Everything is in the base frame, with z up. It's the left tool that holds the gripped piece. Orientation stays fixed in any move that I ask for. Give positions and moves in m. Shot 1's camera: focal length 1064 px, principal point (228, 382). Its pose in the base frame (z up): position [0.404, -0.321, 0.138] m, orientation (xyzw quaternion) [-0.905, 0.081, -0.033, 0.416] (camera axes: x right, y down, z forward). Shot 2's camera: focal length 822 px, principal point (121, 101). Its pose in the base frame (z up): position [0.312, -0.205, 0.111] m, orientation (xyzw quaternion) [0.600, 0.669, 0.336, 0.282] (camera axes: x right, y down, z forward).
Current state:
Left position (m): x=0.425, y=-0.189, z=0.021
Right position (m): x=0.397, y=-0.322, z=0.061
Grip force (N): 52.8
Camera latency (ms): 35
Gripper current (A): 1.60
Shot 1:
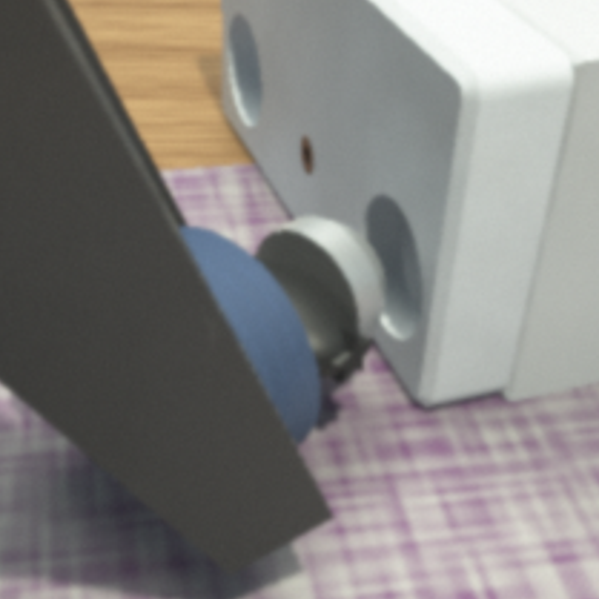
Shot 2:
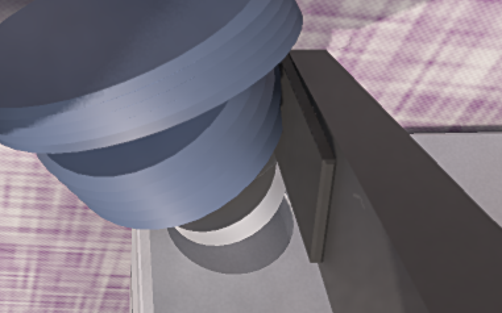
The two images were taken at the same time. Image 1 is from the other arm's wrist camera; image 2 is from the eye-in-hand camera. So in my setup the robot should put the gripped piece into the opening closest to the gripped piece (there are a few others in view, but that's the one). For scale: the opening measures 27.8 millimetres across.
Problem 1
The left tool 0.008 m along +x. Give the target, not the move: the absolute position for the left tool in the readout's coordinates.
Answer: x=0.433, y=-0.189, z=0.021
